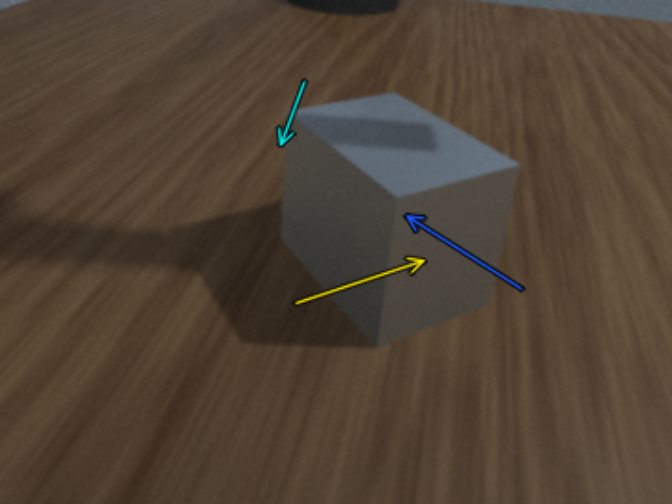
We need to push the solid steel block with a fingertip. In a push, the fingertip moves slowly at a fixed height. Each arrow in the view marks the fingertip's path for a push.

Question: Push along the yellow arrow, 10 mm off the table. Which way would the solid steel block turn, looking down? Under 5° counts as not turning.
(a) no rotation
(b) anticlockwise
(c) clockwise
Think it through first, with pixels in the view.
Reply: The push goes from [295, 303] to [423, 260].
In the view, it goes mostly right.
The center of mass is at [386, 206]. Projected to the push's height, it's at [381, 242].
The push's line passes below the center of mass.
Pushing right, below the center of mass, turns it counterclockwise.
Answer: b
